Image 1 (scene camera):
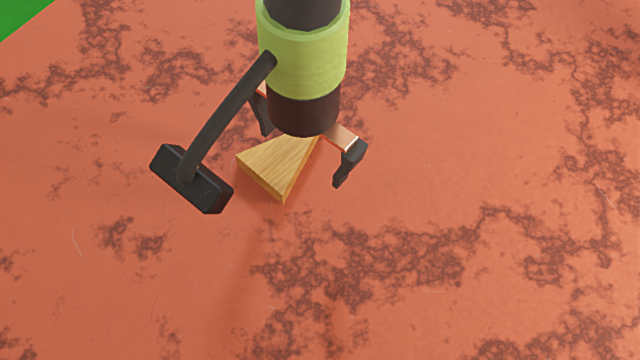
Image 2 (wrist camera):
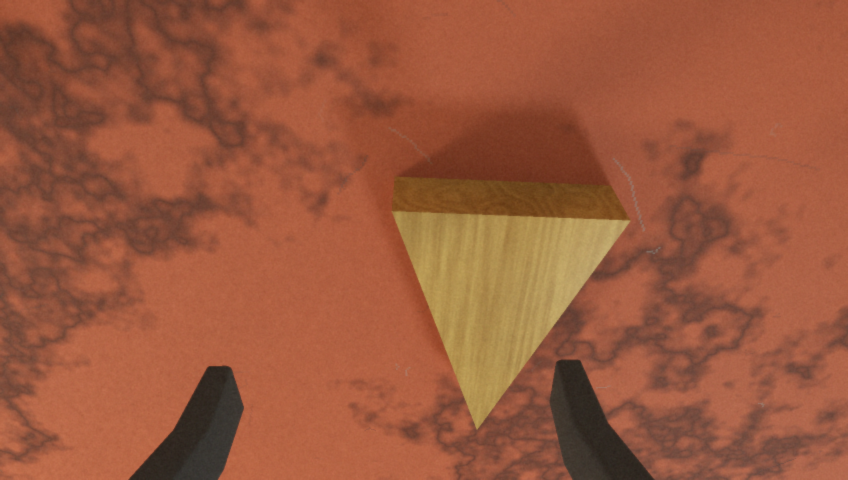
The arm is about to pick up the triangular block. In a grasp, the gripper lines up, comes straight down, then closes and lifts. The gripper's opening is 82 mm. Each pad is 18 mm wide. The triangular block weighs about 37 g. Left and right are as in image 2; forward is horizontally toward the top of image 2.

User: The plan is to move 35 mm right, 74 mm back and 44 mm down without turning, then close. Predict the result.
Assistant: The fingers miss it, and close on air.

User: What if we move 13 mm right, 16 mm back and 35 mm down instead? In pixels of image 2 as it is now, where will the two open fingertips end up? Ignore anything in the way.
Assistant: (315, 337) and (565, 332)

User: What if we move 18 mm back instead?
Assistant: (250, 432) and (543, 427)

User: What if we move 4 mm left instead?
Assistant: (221, 388) and (535, 383)
